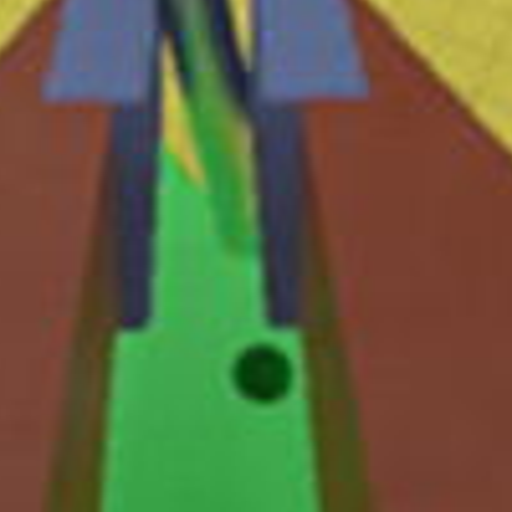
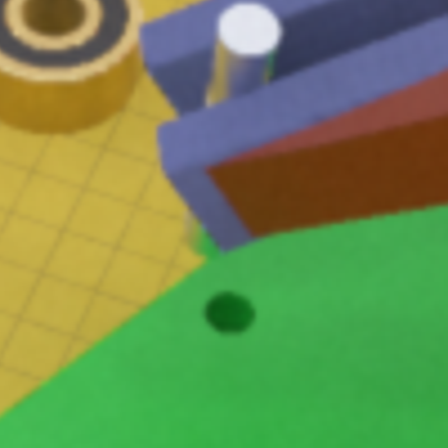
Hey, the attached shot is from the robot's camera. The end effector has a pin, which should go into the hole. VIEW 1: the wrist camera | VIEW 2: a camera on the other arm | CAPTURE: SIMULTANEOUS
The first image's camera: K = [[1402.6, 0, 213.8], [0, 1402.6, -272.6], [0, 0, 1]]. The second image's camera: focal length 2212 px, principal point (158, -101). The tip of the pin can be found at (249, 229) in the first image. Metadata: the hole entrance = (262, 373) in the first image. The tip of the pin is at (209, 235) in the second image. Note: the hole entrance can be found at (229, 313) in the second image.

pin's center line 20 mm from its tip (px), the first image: (217, 98)
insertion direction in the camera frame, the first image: [0.00, 0.80, 0.60]
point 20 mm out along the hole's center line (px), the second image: (242, 216)
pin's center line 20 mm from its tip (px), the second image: (225, 151)
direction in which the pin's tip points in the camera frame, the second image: [-0.07, 0.60, 0.80]
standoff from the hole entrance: 18.7 mm
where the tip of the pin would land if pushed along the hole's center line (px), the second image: (198, 326)
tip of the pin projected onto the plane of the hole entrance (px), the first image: (246, 334)
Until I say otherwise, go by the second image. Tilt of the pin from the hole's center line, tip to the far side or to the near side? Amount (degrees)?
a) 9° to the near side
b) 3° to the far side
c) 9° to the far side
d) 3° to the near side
c
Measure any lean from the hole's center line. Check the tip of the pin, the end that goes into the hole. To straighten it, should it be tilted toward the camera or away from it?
Toward the camera
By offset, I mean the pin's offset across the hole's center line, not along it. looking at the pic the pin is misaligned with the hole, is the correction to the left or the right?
to the right
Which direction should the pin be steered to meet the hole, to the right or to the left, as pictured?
It should be steered to the right.
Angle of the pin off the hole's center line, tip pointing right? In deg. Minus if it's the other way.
-2
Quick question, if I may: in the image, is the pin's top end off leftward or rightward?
It is off 2° rightward.
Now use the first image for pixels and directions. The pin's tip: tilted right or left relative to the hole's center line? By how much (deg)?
9° right
